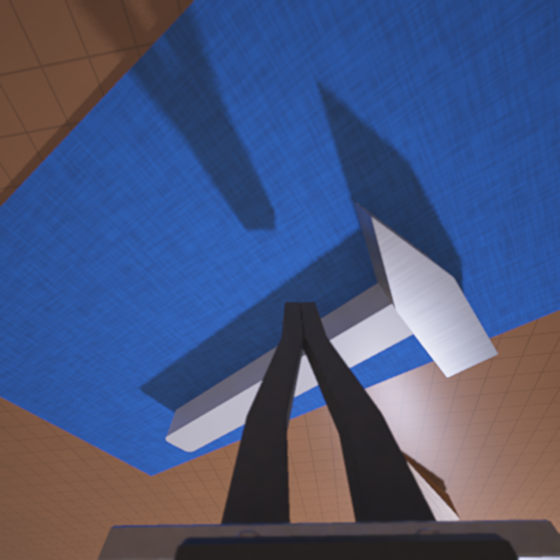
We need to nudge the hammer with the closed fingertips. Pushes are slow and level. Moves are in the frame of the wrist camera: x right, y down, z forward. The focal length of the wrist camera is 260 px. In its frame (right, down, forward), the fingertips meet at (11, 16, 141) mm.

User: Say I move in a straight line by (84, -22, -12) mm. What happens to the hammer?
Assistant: It slides, and turns clockwise by about 40° (seen from above).

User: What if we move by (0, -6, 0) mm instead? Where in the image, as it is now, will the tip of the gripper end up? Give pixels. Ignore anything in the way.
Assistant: (299, 299)
